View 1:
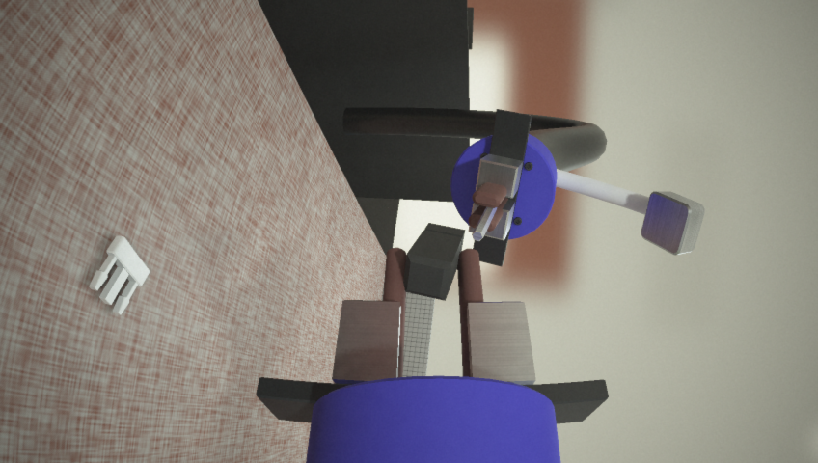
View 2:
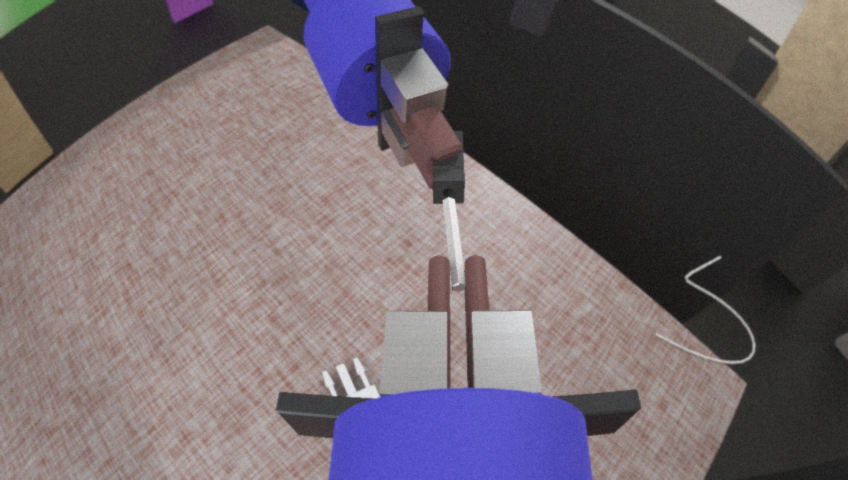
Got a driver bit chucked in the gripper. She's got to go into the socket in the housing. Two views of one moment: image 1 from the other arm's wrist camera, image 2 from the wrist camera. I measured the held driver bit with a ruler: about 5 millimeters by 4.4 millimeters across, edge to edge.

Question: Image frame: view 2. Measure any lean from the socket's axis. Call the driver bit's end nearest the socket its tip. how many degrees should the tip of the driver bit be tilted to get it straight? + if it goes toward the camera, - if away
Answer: +5°
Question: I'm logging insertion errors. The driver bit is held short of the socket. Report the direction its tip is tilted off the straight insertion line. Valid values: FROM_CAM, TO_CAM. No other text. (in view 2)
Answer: FROM_CAM
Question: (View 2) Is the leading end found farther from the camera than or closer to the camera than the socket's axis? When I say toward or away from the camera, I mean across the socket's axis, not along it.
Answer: Closer
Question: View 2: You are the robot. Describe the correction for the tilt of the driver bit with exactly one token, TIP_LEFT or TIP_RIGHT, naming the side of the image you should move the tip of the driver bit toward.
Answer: TIP_RIGHT
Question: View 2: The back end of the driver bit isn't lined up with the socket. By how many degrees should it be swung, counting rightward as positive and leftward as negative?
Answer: -4°
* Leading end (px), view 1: (477, 236)
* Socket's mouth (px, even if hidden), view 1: (444, 242)
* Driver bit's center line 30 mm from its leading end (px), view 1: (489, 212)
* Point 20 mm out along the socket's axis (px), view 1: (452, 226)
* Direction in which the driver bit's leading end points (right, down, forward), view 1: [-0.34, 0.37, -0.87]
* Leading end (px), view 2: (448, 201)
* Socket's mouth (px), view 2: (448, 192)
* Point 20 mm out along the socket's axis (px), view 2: (449, 231)
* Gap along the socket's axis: 14.9 mm
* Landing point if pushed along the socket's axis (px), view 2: (448, 173)
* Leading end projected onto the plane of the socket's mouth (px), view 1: (473, 249)
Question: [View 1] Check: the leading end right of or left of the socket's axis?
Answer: Right
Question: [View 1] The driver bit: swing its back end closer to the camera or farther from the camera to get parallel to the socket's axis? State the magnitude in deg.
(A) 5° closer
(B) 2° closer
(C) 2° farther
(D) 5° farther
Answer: D
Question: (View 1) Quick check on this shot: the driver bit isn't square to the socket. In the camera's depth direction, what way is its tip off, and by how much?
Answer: Away from the camera, 5°
